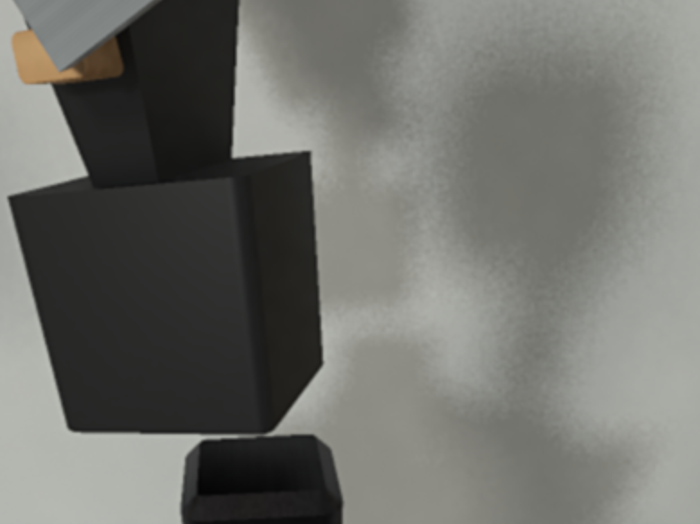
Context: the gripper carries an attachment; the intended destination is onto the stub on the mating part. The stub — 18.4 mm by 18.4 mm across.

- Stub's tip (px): [259, 463]
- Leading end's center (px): [203, 396]
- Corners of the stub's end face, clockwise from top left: [199, 439], [315, 433], [326, 489], [195, 496]
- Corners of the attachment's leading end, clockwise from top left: [61, 433], [151, 365], [326, 363], [272, 436]
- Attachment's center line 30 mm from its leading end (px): [155, 82]
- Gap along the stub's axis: 0.007 m
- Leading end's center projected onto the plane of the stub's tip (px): [207, 448]
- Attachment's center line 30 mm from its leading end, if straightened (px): [173, 81]
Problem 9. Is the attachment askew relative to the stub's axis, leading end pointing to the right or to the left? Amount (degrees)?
Right, 3°
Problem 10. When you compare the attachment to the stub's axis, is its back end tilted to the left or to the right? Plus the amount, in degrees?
Left, 3°
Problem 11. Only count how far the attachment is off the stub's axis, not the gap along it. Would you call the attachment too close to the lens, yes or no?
No
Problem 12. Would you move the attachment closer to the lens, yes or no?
Yes
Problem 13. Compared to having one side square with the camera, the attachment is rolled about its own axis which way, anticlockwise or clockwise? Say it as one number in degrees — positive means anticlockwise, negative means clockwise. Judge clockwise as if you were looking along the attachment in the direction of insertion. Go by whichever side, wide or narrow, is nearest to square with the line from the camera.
-24
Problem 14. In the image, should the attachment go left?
No
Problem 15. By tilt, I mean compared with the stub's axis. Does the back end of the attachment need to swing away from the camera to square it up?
No
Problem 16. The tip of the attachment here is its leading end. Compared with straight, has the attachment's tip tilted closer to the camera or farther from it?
Closer to the camera.
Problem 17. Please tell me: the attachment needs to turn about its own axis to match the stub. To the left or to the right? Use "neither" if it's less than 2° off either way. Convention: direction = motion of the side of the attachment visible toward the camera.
Right
